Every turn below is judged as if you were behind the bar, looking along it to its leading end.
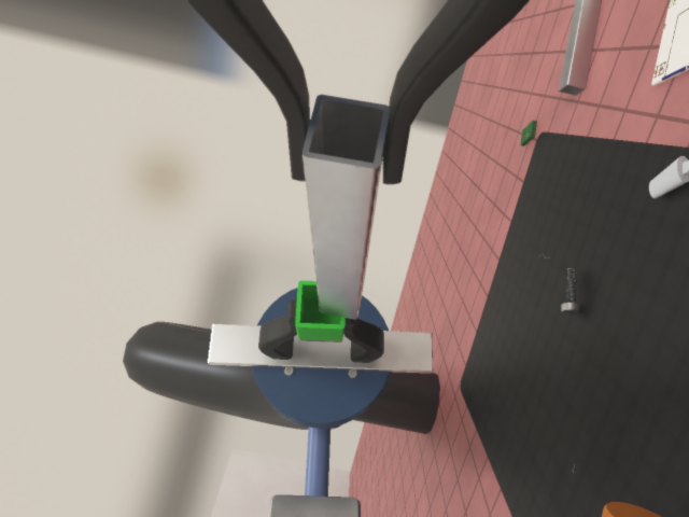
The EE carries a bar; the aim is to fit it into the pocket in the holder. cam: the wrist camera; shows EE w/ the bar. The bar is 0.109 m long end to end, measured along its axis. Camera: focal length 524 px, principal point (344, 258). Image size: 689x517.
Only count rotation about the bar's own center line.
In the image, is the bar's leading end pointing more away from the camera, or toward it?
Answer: away
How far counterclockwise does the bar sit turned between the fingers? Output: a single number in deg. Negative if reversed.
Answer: -9
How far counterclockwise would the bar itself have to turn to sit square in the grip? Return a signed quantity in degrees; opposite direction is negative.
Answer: 9
